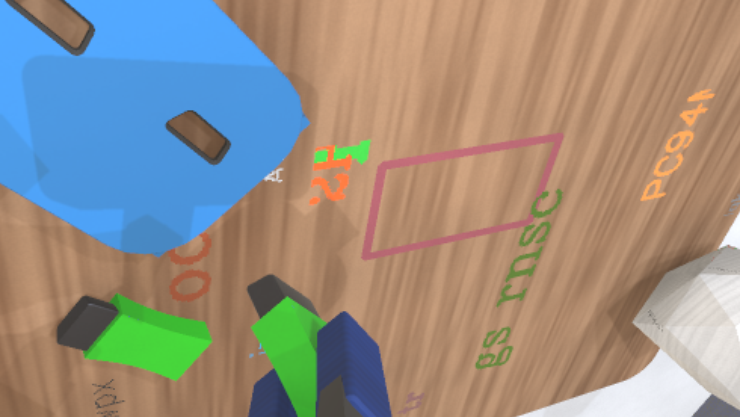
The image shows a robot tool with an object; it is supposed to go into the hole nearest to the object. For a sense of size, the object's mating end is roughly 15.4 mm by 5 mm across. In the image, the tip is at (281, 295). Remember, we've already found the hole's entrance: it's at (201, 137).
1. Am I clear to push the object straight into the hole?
Yes. It's lined up and straight, so guide it straight in.
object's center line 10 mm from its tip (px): (302, 336)
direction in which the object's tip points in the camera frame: [-0.40, -0.61, 0.68]
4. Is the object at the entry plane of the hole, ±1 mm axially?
no
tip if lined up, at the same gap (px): (281, 295)
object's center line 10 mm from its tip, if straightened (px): (302, 336)
